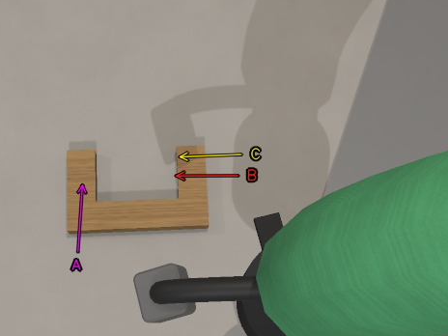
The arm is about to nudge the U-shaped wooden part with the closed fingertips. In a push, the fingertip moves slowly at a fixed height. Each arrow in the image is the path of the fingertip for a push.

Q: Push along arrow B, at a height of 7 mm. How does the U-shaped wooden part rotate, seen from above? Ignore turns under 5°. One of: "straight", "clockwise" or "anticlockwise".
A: anticlockwise
